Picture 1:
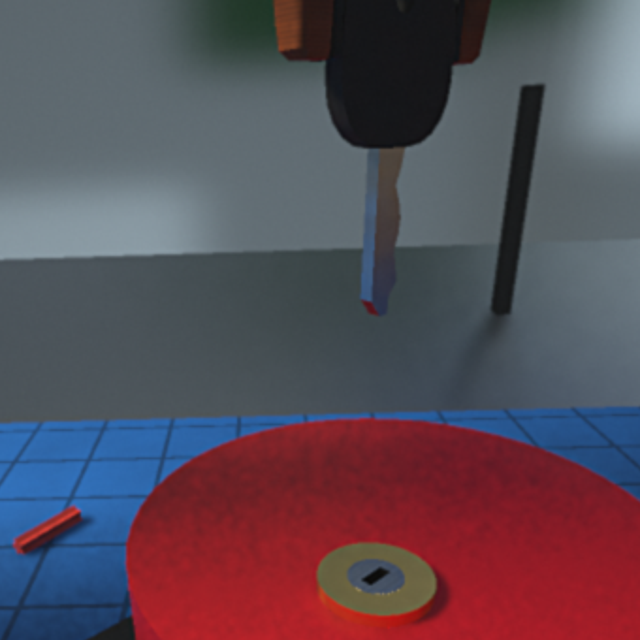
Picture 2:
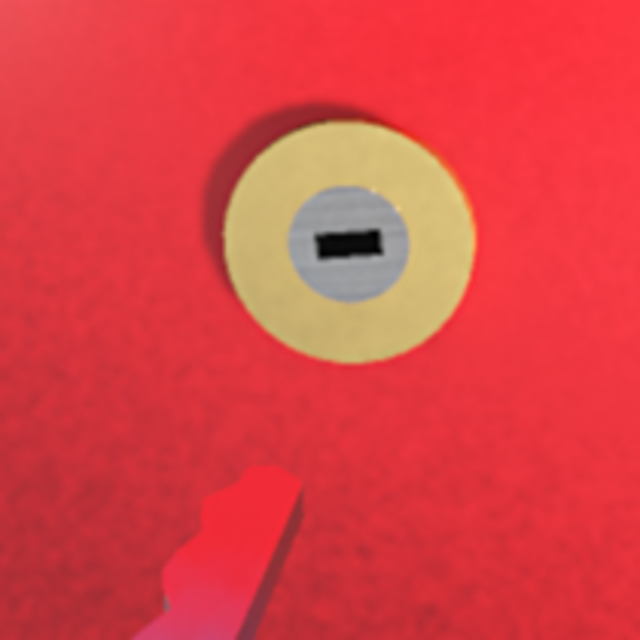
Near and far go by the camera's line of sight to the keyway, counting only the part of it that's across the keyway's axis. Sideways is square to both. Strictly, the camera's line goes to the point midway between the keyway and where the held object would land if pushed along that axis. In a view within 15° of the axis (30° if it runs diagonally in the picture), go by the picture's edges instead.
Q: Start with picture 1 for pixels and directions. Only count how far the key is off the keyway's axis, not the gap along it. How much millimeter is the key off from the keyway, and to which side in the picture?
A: 3 mm to the left

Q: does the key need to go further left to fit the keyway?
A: no

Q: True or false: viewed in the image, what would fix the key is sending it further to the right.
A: True
